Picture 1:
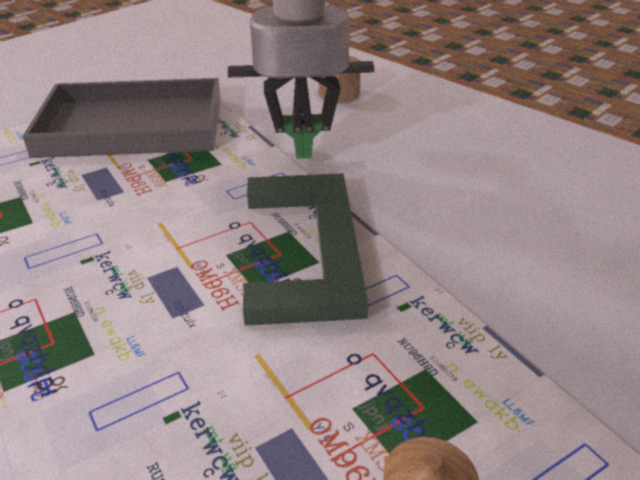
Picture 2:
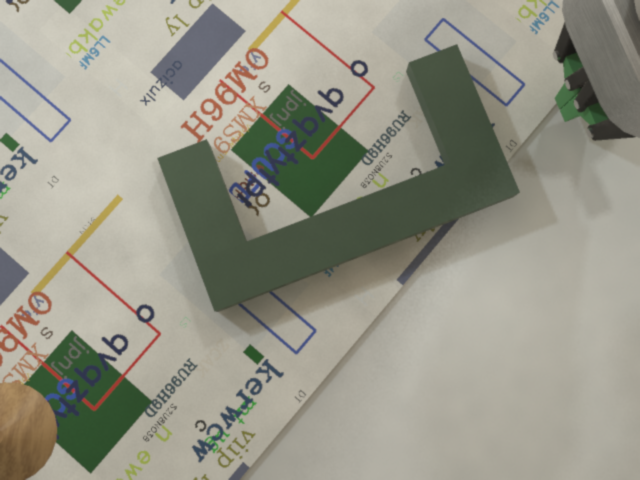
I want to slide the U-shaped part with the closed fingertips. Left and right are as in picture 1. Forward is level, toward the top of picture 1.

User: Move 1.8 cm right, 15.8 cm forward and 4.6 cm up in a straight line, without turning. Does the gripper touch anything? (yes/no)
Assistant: no
